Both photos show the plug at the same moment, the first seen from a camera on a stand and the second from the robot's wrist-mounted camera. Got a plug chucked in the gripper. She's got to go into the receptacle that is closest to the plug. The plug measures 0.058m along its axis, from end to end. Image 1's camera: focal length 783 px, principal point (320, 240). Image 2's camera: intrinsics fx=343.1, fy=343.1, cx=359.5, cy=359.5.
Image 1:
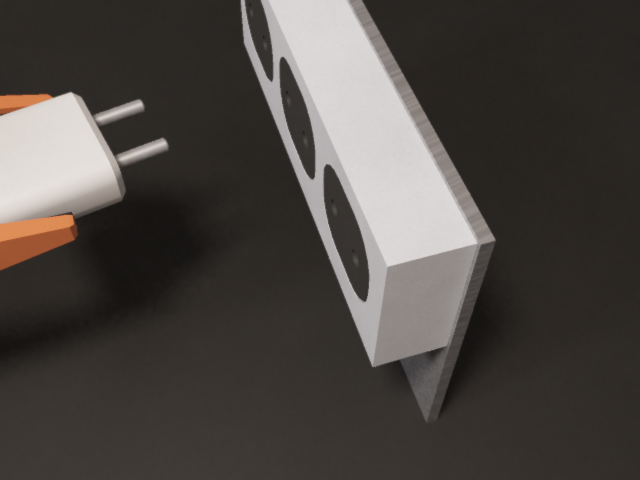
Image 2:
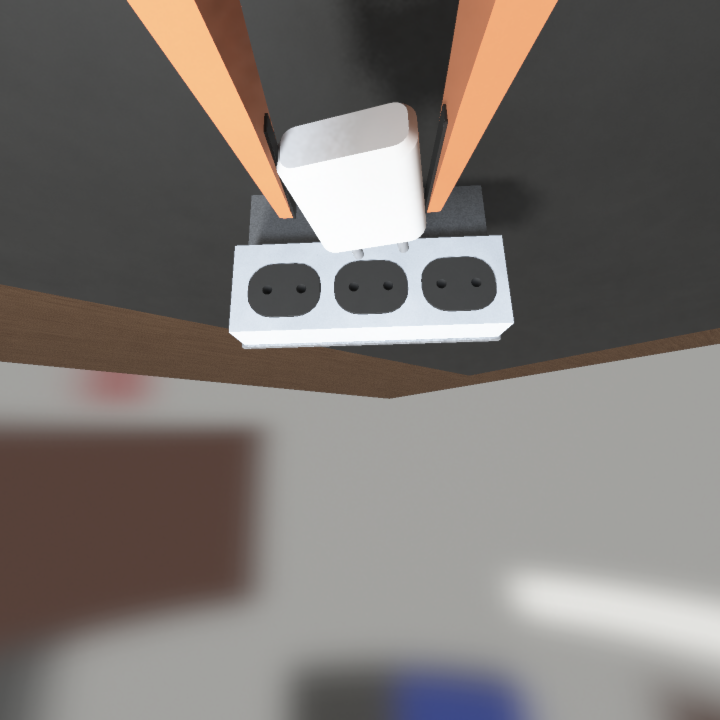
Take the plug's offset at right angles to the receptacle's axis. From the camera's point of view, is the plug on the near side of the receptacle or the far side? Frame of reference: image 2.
The near side.

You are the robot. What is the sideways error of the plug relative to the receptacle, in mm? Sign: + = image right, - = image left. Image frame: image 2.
+5 mm

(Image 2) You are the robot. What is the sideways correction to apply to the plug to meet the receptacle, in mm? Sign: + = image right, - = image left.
-5 mm

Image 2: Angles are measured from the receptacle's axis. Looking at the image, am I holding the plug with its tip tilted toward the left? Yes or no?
No

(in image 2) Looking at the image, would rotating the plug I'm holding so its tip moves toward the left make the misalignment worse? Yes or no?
No

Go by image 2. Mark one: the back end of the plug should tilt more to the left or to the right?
right
